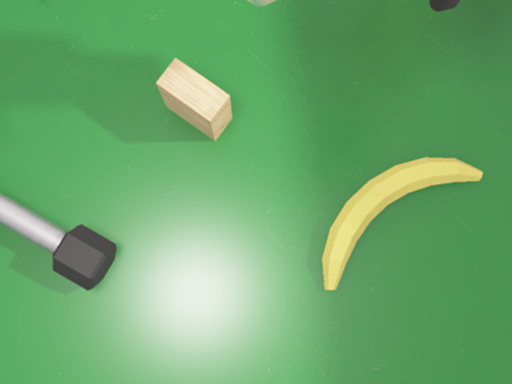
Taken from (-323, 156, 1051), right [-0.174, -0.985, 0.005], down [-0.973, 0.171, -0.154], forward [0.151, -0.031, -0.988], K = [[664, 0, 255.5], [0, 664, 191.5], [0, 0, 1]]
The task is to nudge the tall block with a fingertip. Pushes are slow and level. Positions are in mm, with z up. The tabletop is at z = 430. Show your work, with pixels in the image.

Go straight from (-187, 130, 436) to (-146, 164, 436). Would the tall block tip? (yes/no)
Center of mass: (196, 101)
Path: (254, 147) to (212, 112)
The push is 6 mm up, and the edge of the base is 29 mm past the center of mass.
Tipping takes table friction over about 4.8, and most tables have less.
Answer: no
